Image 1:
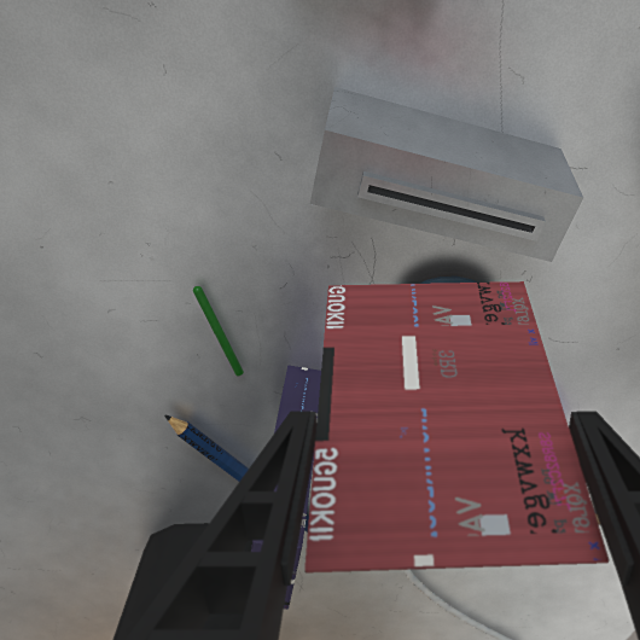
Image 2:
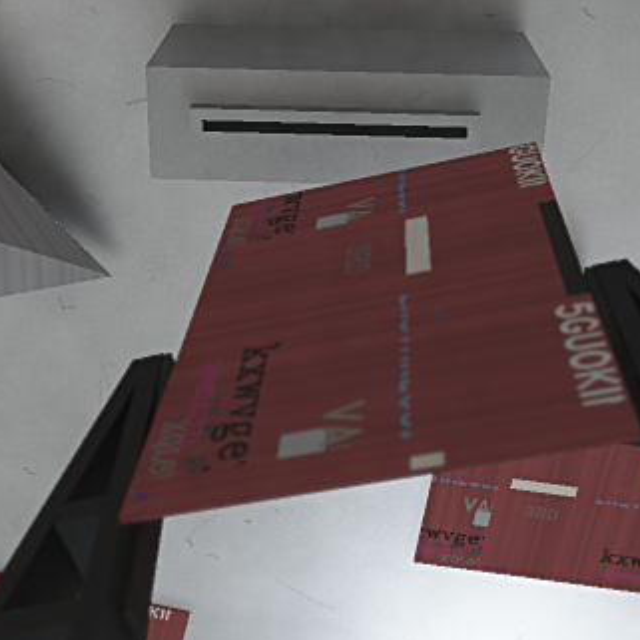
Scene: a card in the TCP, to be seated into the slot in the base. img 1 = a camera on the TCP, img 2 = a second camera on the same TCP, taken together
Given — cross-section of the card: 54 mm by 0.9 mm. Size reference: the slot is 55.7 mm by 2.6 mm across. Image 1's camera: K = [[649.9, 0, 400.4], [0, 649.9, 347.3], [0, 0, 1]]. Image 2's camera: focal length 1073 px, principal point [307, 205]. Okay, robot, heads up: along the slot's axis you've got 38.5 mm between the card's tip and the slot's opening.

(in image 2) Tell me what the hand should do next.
Tilt the card's back end 2 degrees to the right, pivoting on its tip. Roll it 15 degrees clockwise, as seen from its back end. Move the card 8.8 mm to the left and 4.5 mm further from the camera. Then guide it straight in.
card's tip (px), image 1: [426, 284]
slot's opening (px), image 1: [452, 209]
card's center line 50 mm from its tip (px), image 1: [441, 417]
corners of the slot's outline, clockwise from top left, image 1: [369, 184], [535, 226], [532, 233], [367, 192]
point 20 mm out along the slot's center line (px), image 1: [457, 242]
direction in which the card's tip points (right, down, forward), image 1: [-0.04, -0.66, 0.75]
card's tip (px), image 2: [380, 176]
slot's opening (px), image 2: [334, 129]
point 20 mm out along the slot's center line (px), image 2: [332, 163]
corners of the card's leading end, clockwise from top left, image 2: [240, 203], [527, 143], [528, 147], [241, 207]
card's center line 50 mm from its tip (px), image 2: [376, 312]
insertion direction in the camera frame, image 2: [0.04, -0.39, 0.92]
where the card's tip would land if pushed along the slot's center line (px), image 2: [376, 108]
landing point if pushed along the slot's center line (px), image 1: [422, 216]
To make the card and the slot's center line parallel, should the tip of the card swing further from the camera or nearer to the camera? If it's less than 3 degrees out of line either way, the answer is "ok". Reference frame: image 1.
ok
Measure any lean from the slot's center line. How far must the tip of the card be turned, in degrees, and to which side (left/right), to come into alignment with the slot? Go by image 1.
2 degrees, right
